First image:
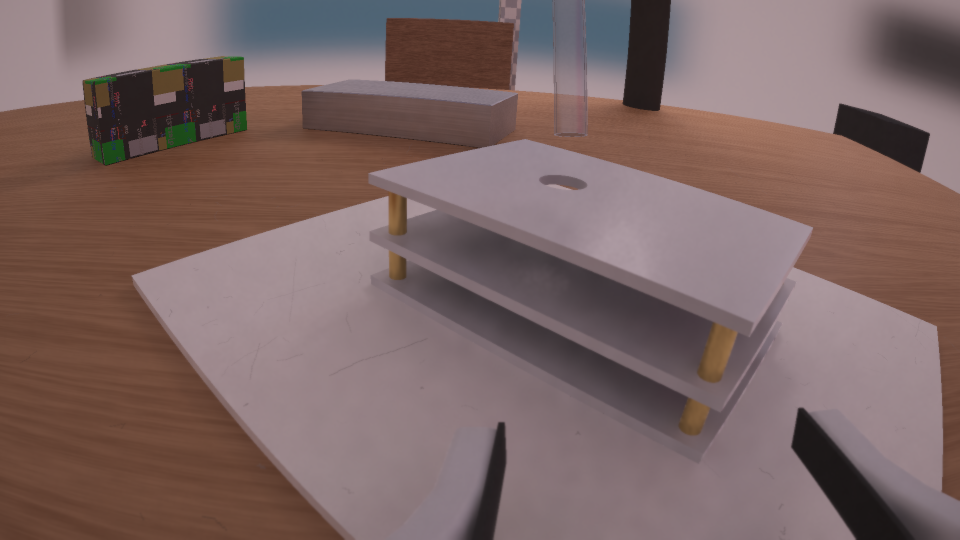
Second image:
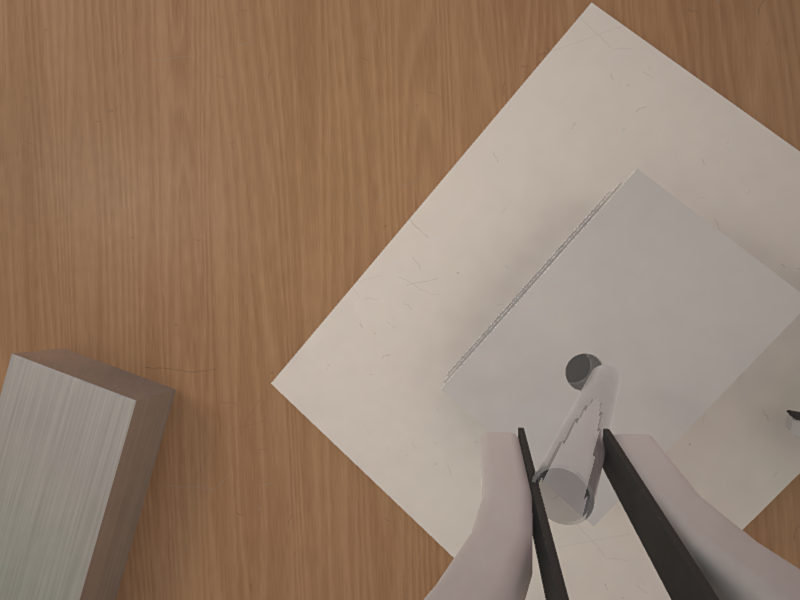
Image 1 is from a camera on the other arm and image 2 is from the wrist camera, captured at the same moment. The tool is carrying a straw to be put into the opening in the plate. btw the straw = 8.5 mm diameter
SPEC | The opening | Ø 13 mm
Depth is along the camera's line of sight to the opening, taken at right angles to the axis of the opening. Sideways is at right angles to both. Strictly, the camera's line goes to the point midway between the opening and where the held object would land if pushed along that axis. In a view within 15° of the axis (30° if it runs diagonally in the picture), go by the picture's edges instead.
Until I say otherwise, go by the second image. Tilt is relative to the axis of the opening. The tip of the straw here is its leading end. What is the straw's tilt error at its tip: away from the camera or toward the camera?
The tip is off by 16° away from the camera.
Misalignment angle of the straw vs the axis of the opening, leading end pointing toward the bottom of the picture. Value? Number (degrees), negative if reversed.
-12
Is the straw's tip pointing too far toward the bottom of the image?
No
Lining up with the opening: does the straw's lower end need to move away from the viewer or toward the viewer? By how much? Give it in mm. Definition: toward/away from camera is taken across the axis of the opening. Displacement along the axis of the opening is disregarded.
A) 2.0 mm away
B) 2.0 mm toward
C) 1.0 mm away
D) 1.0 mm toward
B
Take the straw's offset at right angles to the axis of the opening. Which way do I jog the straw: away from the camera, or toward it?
toward
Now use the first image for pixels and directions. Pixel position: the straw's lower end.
[570, 134]
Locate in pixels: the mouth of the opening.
[563, 182]
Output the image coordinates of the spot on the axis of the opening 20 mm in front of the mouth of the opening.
[571, 107]
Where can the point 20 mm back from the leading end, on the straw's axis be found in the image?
[570, 58]
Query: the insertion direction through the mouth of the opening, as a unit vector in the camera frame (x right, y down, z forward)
[-0.06, 0.89, 0.45]
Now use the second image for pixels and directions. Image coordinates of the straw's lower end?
[605, 378]
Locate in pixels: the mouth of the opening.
[585, 372]
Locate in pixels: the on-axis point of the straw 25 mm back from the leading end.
[598, 397]
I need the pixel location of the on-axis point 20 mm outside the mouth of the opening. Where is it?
[603, 382]
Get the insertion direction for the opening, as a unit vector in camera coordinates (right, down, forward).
[0.15, 0.01, 0.99]
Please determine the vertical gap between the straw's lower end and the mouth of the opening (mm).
13.4
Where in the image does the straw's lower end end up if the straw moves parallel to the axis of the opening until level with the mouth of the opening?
[593, 372]
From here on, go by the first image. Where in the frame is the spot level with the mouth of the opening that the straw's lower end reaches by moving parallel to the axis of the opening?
[565, 184]
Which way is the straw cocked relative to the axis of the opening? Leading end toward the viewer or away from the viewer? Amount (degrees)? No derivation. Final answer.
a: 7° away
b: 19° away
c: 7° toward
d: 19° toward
d
